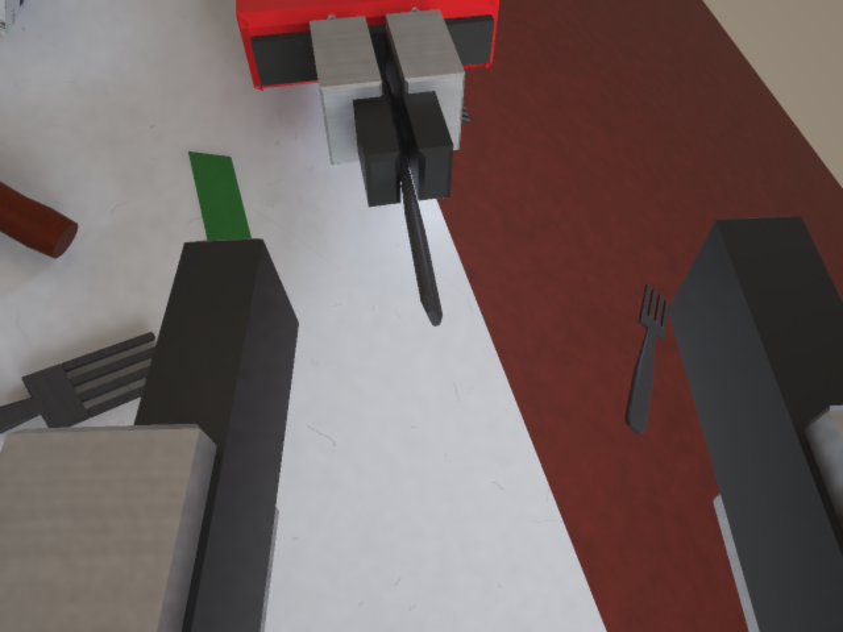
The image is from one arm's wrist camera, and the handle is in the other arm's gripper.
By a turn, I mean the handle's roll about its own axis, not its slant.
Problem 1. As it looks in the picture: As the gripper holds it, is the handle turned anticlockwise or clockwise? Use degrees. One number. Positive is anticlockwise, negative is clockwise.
17

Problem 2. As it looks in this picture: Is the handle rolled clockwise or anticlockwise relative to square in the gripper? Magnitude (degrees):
Anticlockwise, 17°
